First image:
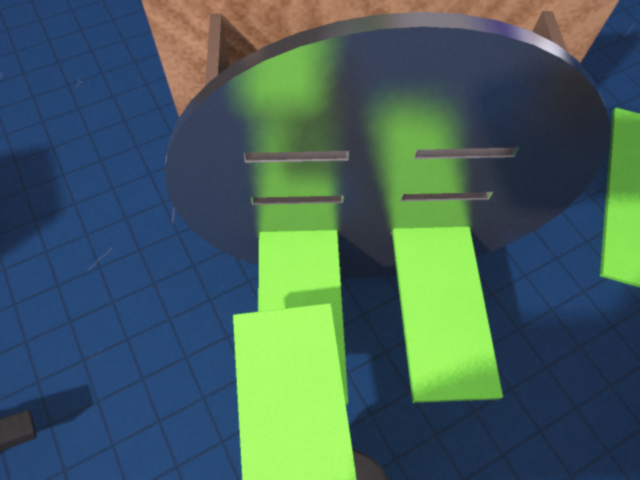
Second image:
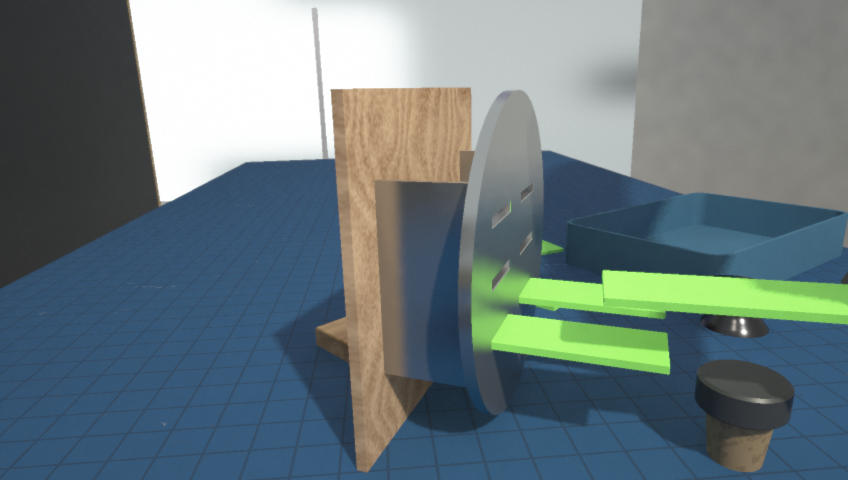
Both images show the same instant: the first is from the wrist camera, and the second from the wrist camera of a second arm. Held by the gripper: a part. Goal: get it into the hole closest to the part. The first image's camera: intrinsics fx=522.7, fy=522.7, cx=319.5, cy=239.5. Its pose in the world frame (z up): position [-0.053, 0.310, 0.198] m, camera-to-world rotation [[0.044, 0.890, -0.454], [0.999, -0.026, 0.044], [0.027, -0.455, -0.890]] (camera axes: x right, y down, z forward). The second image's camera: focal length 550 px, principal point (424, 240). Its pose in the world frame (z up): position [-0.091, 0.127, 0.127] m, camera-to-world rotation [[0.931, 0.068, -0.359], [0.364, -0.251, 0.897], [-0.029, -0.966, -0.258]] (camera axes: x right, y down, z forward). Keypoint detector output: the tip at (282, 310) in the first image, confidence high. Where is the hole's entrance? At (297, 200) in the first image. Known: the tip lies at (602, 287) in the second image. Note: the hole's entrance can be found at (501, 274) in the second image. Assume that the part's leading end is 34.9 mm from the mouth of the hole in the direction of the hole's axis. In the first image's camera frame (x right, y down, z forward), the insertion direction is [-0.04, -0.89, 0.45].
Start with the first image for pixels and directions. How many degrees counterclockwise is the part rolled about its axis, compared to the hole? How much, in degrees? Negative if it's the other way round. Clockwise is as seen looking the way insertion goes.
1
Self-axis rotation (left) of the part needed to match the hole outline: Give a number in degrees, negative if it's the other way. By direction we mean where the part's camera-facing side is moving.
-1
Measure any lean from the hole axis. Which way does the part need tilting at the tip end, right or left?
Right
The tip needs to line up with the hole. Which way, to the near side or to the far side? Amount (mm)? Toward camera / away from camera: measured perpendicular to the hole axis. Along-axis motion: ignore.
far side, 0.4 mm
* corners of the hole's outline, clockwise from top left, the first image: (252, 198), (342, 196), (341, 202), (253, 204)
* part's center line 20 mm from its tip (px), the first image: (290, 385)
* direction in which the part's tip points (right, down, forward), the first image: [-0.13, -0.88, 0.45]
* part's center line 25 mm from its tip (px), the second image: (686, 292)
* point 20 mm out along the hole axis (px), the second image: (558, 279)
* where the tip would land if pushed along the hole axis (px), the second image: (498, 277)
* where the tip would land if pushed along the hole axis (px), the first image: (281, 199)
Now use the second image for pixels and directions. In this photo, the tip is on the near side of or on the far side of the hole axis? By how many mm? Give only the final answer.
near side, 4.8 mm
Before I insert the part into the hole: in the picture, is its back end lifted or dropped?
Lifted
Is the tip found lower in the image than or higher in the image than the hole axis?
lower
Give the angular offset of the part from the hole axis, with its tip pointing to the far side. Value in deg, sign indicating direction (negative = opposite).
-5
